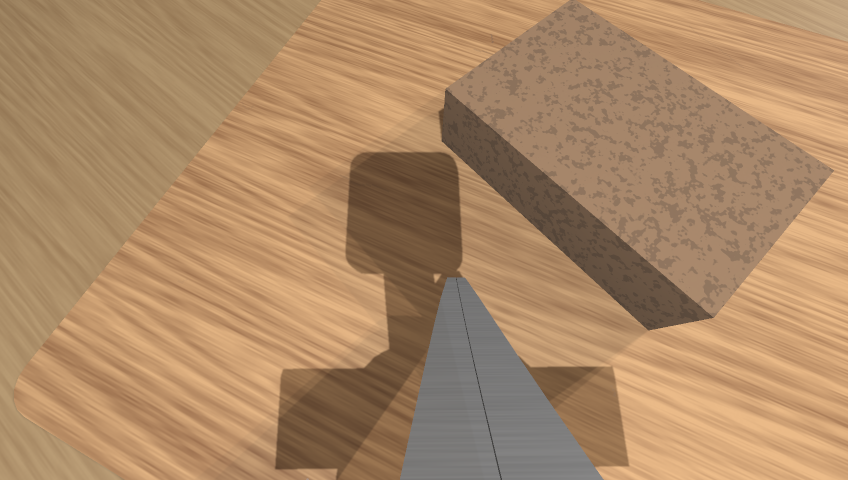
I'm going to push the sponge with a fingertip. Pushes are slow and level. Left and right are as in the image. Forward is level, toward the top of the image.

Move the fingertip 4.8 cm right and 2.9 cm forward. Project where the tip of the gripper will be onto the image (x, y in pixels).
(591, 212)

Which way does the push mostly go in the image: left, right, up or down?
right

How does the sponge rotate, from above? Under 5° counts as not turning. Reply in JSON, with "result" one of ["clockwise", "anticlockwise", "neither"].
{"result": "anticlockwise"}

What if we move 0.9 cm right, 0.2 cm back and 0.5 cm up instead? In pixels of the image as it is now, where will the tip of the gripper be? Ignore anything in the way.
(486, 295)

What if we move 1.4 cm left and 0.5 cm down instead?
(411, 297)
